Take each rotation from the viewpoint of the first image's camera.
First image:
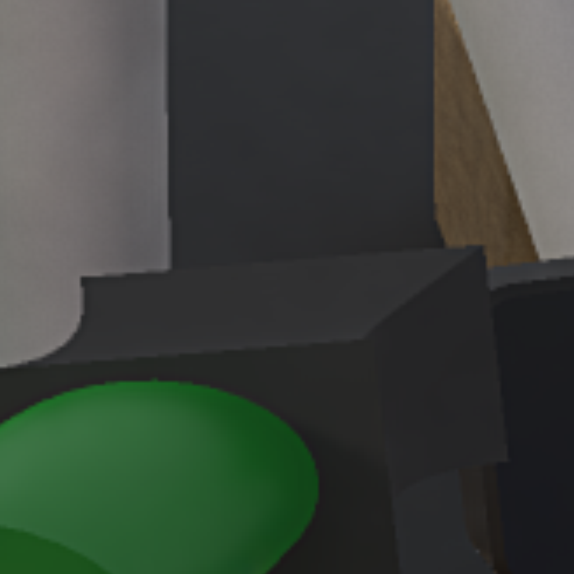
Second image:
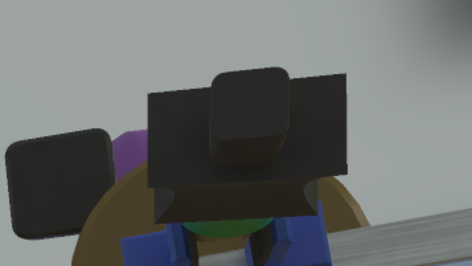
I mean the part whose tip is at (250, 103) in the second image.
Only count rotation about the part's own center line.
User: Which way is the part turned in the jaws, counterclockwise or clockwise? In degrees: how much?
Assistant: Counterclockwise, 8 degrees
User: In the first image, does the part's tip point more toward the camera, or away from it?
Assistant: Away
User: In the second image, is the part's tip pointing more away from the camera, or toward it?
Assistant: Toward
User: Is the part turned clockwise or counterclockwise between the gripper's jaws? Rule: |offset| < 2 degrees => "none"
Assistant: Counterclockwise
